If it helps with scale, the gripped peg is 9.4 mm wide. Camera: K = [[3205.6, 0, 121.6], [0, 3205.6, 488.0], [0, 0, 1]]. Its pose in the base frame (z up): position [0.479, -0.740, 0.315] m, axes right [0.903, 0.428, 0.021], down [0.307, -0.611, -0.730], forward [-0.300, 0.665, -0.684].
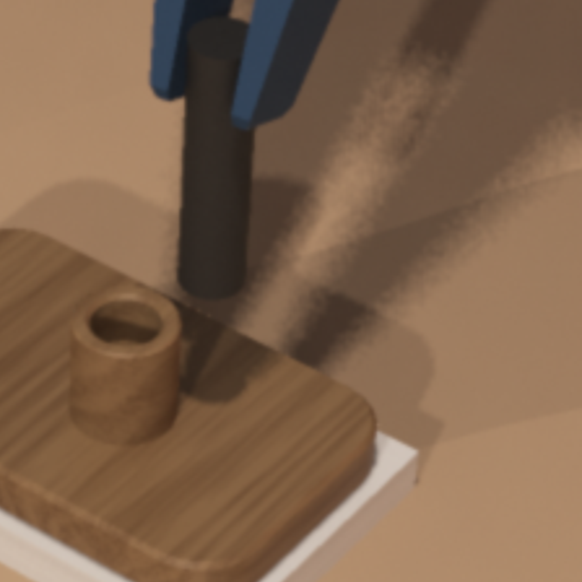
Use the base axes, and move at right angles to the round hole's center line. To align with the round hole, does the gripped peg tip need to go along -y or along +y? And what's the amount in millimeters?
-y, 4.2 mm
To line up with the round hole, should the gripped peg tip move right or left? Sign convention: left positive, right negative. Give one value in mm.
+11.4
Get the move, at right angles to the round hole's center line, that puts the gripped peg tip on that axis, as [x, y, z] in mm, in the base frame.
[-10.6, -4.2, 0.0]
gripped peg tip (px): (211, 277)
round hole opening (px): (126, 319)
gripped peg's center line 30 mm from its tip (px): (220, 98)
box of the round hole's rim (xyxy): [89, 296, 162, 343]
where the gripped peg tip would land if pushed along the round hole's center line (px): (209, 324)
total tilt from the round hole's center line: 1°
